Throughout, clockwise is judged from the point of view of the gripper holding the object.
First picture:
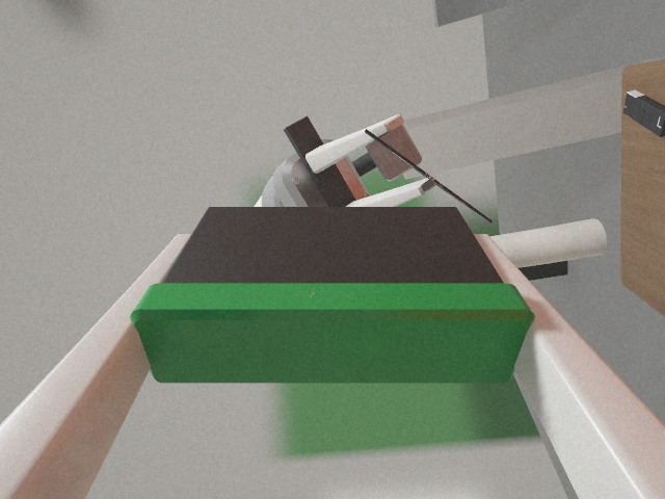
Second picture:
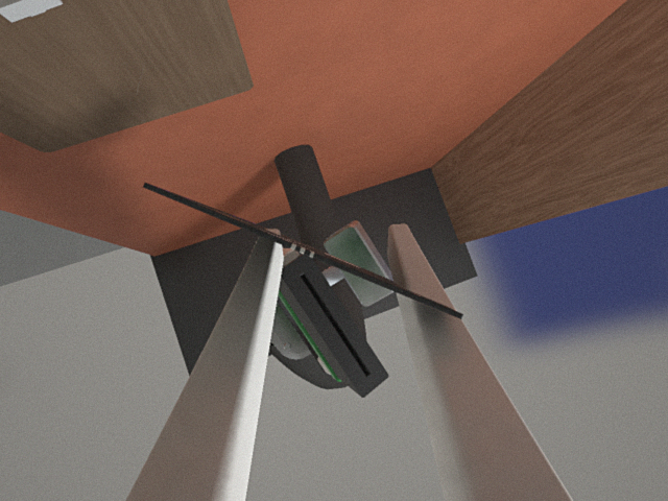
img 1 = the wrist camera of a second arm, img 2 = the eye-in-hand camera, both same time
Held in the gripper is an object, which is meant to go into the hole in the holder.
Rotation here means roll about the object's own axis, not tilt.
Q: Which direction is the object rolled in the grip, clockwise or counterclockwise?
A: Clockwise
